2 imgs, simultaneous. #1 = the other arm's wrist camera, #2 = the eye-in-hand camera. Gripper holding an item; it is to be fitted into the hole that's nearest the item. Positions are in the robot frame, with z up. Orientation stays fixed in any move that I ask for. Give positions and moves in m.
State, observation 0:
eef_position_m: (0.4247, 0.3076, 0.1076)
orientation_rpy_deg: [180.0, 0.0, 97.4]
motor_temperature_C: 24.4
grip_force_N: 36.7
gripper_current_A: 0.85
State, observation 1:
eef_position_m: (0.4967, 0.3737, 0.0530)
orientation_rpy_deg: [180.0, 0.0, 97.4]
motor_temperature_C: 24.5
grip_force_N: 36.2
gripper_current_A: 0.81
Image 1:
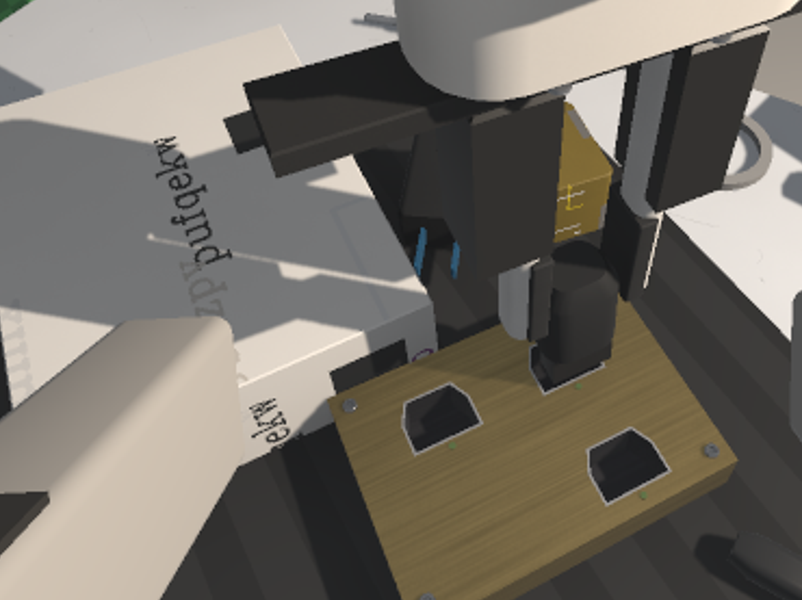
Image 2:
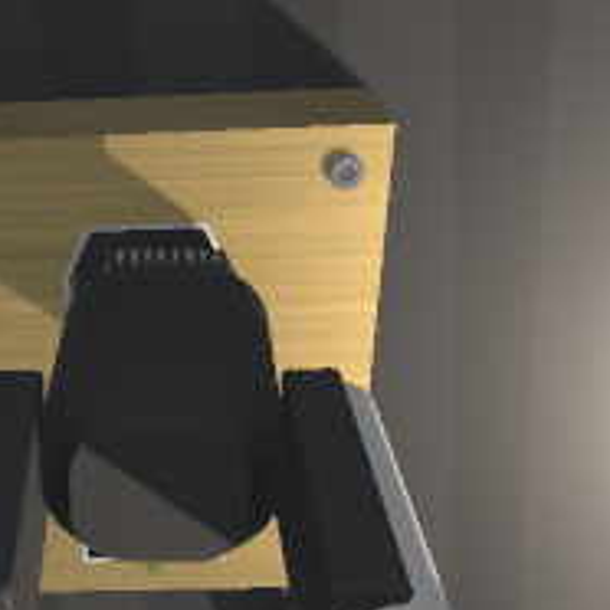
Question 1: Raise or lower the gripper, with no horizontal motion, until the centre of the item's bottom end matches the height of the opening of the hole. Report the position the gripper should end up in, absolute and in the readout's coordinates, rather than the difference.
(0.4967, 0.3737, 0.0493)
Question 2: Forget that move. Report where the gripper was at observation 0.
(0.4247, 0.3076, 0.1076)
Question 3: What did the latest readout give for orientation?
[180.0, 0.0, 97.4]
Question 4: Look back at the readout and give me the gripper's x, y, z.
(0.4967, 0.3737, 0.0530)
